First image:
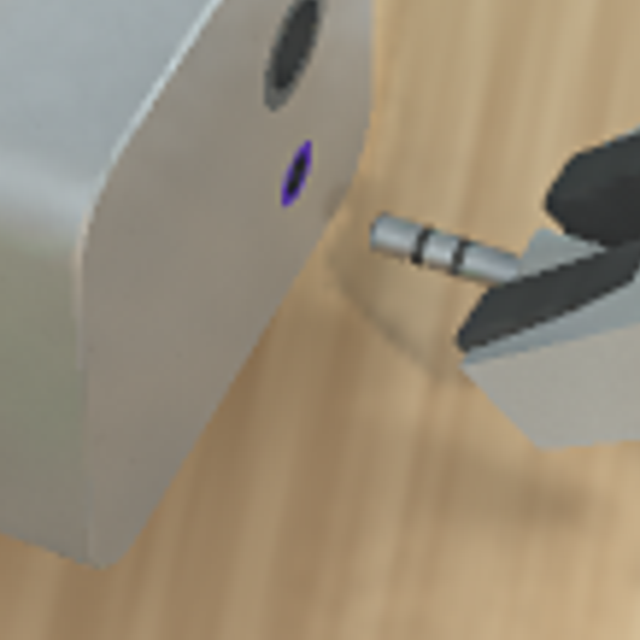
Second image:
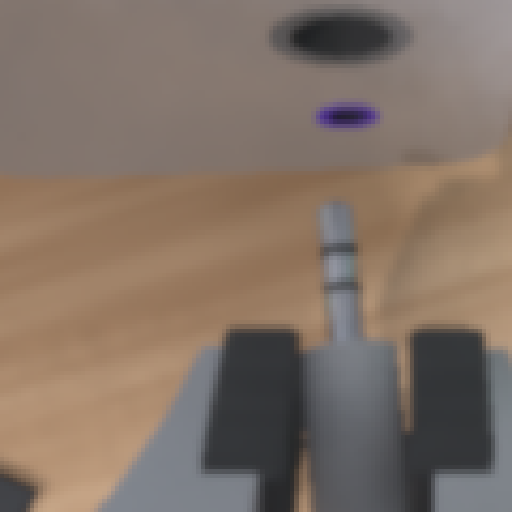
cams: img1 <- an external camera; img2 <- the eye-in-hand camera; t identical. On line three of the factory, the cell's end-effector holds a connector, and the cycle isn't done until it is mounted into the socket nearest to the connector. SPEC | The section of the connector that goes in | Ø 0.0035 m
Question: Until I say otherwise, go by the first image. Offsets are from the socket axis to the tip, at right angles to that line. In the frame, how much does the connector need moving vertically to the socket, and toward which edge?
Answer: 2.2 mm, toward the top edge

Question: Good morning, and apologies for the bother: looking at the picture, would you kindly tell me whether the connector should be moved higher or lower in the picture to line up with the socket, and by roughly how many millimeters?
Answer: Higher, by 2.2 mm
